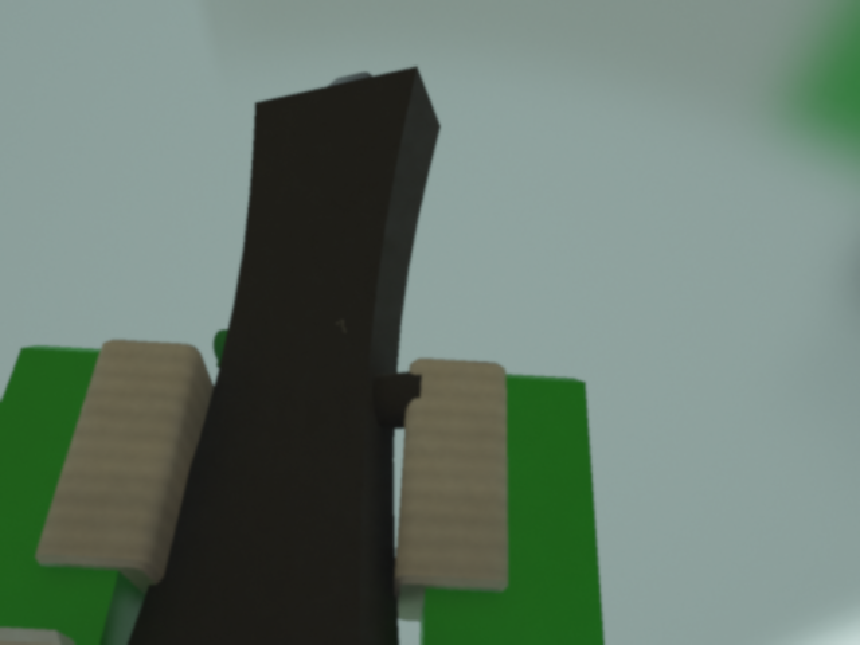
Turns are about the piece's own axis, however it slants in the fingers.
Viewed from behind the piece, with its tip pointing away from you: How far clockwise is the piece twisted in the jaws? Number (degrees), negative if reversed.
-20.0

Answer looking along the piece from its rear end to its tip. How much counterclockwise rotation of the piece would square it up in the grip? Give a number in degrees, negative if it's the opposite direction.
-20.0

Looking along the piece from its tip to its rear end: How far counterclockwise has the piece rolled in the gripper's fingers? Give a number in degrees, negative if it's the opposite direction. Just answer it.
-20.0

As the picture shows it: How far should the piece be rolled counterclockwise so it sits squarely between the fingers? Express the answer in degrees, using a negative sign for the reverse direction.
-20.0
